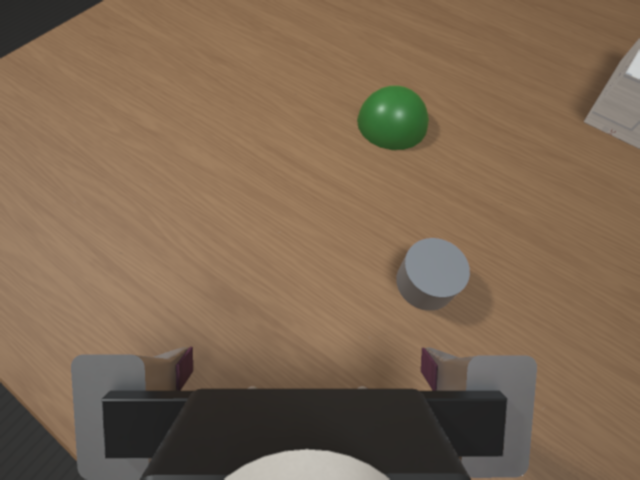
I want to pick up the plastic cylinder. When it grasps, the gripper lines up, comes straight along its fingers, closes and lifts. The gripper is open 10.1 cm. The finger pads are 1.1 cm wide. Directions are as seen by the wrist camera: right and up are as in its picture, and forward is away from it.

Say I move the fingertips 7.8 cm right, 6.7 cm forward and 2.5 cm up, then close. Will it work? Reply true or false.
true

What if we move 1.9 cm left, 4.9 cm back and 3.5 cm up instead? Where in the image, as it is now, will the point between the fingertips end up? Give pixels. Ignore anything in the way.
(243, 297)

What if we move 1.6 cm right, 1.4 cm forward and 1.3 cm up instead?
(342, 322)
